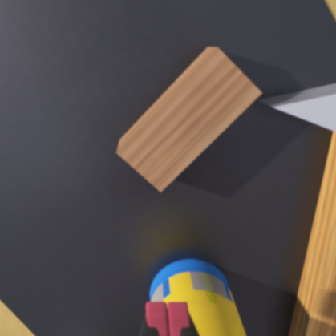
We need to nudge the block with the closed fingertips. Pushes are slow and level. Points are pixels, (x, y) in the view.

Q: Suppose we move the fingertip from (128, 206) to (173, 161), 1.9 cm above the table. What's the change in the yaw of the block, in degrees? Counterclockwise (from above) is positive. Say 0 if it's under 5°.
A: 15
